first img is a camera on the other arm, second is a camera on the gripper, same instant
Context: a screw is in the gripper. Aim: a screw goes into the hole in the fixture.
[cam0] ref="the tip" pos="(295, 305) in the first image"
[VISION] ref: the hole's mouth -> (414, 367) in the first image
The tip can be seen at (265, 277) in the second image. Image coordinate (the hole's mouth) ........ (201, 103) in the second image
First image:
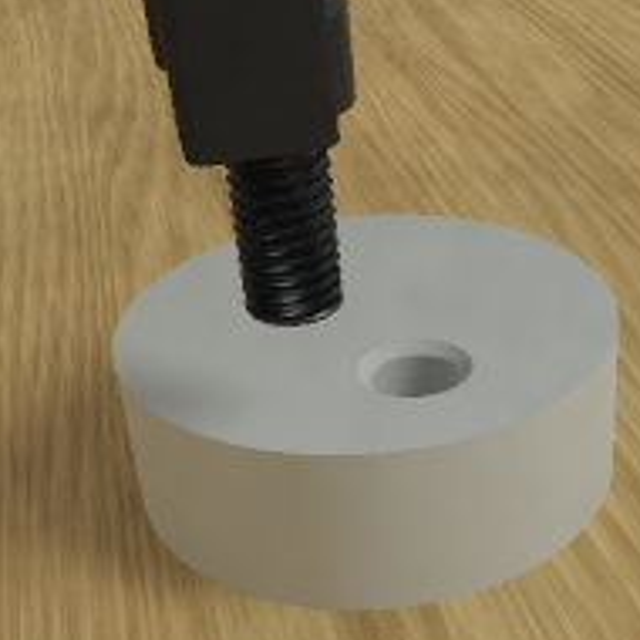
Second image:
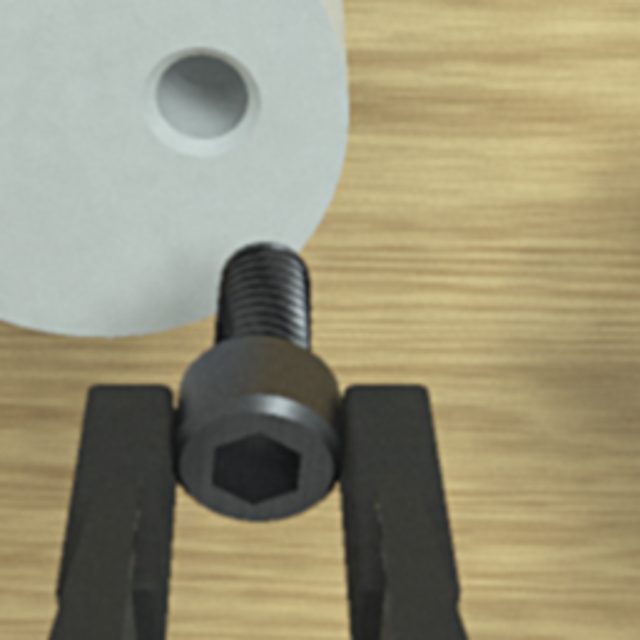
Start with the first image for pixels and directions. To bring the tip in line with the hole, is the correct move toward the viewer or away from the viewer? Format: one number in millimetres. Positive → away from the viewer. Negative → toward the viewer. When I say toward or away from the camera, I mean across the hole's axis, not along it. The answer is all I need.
11.6
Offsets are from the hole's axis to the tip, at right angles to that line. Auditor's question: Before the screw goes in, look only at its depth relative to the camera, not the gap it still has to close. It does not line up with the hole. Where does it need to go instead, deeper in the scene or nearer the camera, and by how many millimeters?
Deeper in the scene, 11.6 mm
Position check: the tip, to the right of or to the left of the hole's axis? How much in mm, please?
Left, 14.3 mm
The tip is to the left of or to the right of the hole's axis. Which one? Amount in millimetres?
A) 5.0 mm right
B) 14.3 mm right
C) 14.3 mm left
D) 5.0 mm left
C
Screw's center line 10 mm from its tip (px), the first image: (285, 226)
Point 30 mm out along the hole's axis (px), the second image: (183, 227)
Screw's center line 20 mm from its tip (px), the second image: (260, 376)
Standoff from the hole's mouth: 16.5 mm
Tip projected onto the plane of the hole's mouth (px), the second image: (268, 210)
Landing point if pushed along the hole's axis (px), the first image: (309, 422)
